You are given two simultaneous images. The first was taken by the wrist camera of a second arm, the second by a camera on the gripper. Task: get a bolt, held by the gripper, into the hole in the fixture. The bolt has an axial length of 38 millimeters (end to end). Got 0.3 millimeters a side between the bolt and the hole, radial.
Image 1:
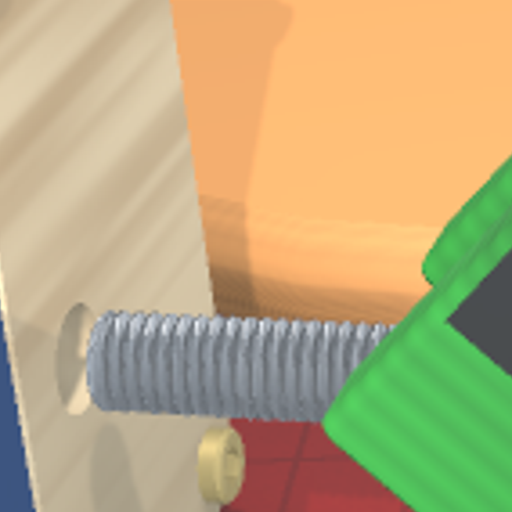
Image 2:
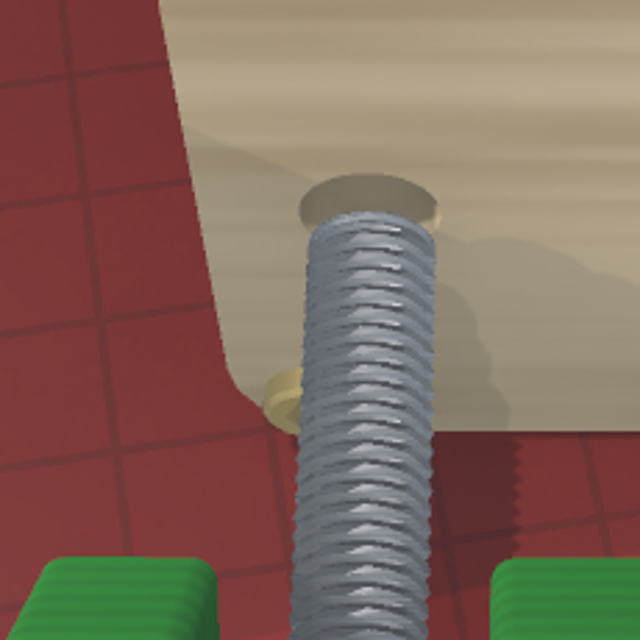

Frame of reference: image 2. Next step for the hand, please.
It's lined up and straight, so slide it straight in.
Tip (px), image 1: [104, 360]
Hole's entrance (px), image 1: [78, 359]
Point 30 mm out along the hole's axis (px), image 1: [452, 374]
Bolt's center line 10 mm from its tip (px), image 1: [226, 366]
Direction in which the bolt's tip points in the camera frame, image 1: [-0.95, -0.03, 0.30]
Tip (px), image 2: [372, 243]
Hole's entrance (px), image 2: [370, 213]
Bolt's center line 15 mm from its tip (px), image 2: [364, 464]
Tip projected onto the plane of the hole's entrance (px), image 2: [373, 215]
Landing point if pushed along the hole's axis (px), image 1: [79, 359]
